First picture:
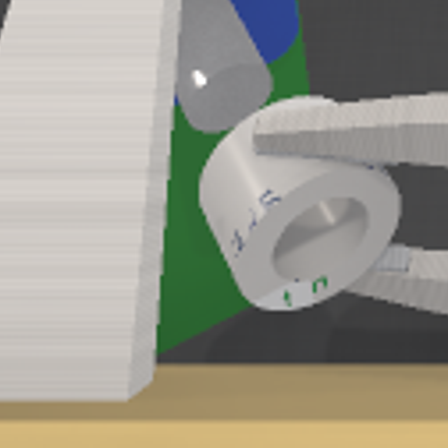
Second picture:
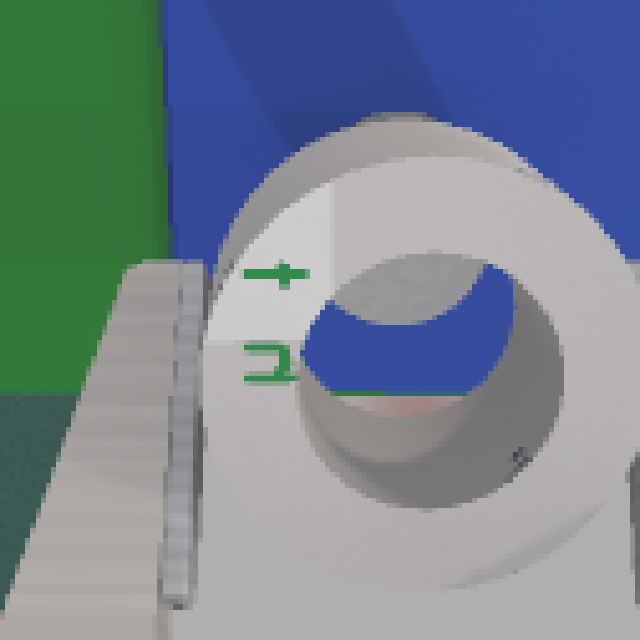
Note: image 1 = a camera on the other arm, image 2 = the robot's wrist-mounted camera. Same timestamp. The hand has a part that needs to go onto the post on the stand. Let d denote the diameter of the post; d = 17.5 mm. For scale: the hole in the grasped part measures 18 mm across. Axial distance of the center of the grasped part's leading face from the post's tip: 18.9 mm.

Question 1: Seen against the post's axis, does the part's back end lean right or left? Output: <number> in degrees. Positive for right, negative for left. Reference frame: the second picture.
6.1
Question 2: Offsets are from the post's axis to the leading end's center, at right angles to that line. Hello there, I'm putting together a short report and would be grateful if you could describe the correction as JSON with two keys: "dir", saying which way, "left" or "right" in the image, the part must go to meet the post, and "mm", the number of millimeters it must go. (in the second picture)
{"dir": "left", "mm": 0.8}
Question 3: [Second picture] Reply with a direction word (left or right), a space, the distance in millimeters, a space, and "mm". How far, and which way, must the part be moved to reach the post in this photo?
left 0.8 mm
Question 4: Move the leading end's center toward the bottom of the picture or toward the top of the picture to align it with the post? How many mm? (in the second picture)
2.2 mm up
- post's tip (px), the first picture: (230, 98)
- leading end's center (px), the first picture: (278, 163)
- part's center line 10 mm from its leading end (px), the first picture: (300, 202)
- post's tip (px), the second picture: (396, 234)
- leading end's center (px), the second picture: (403, 309)
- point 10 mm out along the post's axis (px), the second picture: (394, 258)
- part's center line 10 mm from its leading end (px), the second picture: (416, 345)
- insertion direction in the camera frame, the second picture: [0.00, -0.27, 0.96]
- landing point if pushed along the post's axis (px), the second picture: (405, 257)
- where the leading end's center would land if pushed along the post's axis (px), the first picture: (240, 90)
